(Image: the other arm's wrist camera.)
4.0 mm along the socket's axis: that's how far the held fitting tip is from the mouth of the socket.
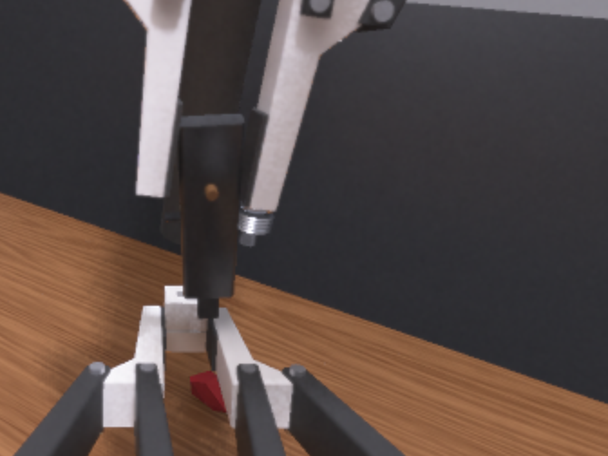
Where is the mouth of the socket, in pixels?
[186, 293]

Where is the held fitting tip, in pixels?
[207, 314]

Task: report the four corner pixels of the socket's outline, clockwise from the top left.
[176, 291], [195, 291], [196, 296], [177, 296]

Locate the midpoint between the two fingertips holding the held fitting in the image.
[204, 194]

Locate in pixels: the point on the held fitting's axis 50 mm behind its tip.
[209, 199]

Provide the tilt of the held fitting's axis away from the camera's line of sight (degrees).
41°

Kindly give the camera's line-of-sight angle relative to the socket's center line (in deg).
59°

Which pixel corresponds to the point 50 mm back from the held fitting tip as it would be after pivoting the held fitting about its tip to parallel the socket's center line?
[218, 180]

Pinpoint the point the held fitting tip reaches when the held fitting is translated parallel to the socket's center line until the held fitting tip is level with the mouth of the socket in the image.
[206, 324]

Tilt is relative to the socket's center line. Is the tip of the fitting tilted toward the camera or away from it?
away

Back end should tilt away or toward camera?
away

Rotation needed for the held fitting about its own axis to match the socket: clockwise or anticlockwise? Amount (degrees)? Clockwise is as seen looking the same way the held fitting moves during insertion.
Unclear from this view: probably between 30° clockwise and 11° anticlockwise. A closer look or another angle would help.

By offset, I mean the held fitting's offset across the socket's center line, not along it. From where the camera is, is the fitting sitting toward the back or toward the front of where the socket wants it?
front

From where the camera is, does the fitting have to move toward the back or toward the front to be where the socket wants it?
back

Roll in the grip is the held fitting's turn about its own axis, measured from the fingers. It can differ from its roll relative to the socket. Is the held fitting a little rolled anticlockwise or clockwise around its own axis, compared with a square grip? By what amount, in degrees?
Hard to tell from this view: probably between 10° clockwise and 32° anticlockwise. I'd look again from closer, or from another side.

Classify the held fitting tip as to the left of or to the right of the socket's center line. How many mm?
Right, 8.7 mm

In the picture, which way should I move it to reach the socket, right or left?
left

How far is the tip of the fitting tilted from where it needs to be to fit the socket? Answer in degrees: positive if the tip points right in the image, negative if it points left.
+3°

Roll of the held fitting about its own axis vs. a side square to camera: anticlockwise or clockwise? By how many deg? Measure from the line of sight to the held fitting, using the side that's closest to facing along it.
Unclear from this view: somewhere between 29° clockwise and 13° anticlockwise. I'd look again from closer, or from another side.
